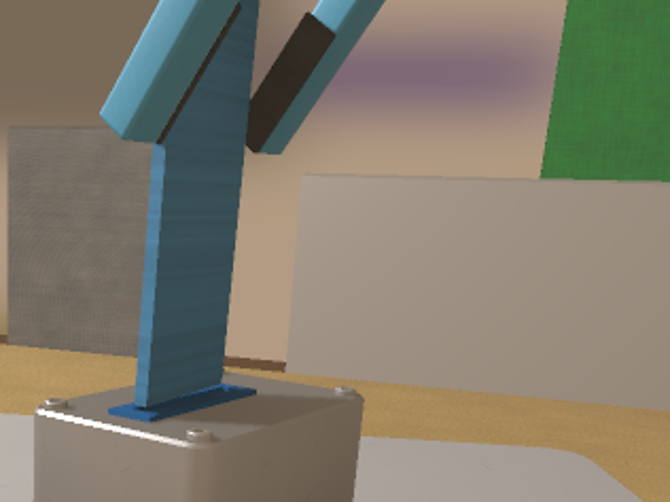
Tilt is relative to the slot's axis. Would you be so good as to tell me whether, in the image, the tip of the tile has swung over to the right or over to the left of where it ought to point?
It has swung 2° over to the left.

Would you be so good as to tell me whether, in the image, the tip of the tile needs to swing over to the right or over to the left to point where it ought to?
It needs to swing 2° over to the right.

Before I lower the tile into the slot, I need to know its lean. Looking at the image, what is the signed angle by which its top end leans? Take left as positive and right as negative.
-2°

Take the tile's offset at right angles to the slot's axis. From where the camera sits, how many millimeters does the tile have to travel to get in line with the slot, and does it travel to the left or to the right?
1.7 mm, to the right

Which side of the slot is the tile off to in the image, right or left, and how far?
Left, 1.7 mm

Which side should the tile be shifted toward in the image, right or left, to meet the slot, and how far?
Right, 1.7 mm
